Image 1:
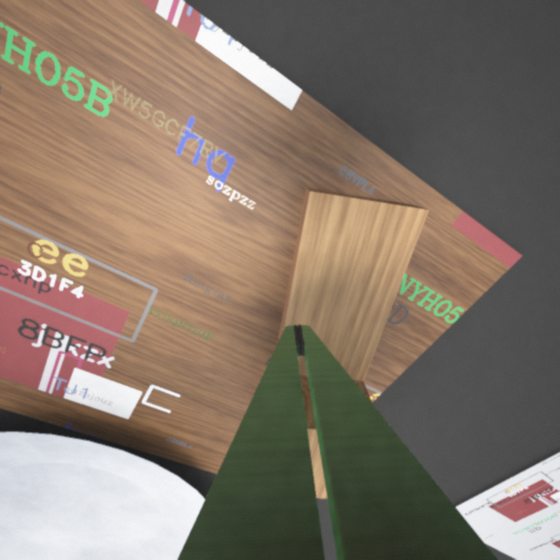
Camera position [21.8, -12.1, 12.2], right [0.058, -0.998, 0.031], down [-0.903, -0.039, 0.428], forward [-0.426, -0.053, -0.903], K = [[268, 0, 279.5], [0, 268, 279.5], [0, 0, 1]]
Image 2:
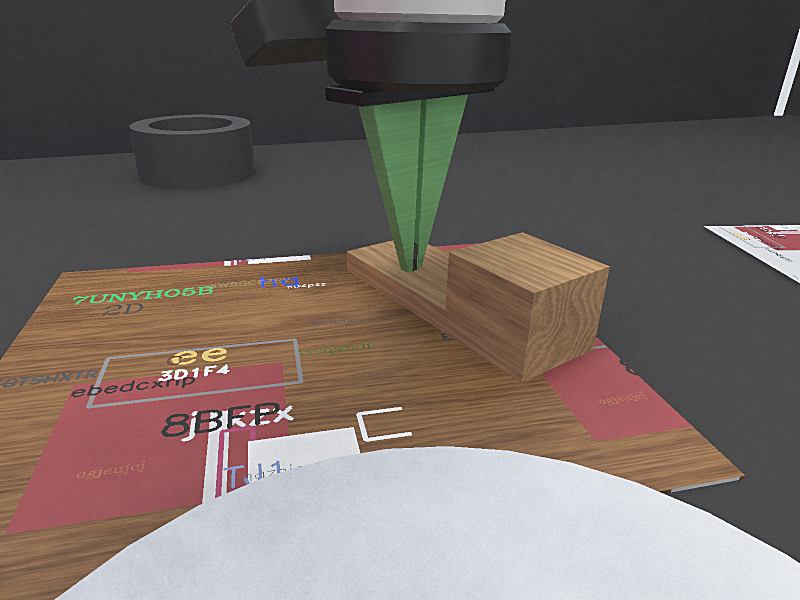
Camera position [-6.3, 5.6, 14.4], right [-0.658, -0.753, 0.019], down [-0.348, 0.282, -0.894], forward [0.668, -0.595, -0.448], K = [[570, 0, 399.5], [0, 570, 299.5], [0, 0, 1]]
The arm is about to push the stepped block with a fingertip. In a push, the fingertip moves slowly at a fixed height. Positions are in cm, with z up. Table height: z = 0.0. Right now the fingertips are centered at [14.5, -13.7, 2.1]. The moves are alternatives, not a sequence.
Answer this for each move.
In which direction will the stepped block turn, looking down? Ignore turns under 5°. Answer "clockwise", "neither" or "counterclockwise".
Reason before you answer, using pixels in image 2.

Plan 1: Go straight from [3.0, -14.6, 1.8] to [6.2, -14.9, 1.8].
Center of mass: [485, 292]
Path: [612, 356] to [552, 325]
The line of the push goes through the center of mass.
That leaves almost no lever to turn it.
Answer: neither

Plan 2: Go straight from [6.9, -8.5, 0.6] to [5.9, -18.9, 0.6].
Center of mass: [485, 292]
Path: [441, 391] to [600, 323]
Looking along the push, its line passes 4.3 cm right of the center of mass.
Pushing on the right turns it counterclockwise.
Answer: counterclockwise

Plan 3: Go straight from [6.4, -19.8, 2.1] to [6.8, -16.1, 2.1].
Center of mass: [485, 292]
Path: [607, 288] to [557, 307]
Looking along the push, its line passes 3.8 cm left of the center of mass.
Pushing on the left turns it clockwise.
Answer: clockwise

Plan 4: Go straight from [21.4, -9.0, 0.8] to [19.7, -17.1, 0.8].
Center of mass: [485, 292]
Path: [272, 272] to [395, 249]
Looking along the push, its line passes 9.3 cm left of the center of mass.
Pushing on the left turns it clockwise.
Answer: clockwise

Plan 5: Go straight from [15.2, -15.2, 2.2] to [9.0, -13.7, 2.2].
Center of mass: [485, 292]
Path: [423, 256] to [490, 303]
Looking along the push, its line passes 1.1 cm right of the center of mass.
Pushing on the right turns it counterclockwise.
Answer: counterclockwise

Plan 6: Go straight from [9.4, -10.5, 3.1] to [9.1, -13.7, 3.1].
Center of mass: [485, 292]
Path: [435, 301] to [488, 284]
Looking along the push, its line passes 1.6 cm right of the center of mass.
Pushing on the right turns it counterclockwise.
Answer: counterclockwise
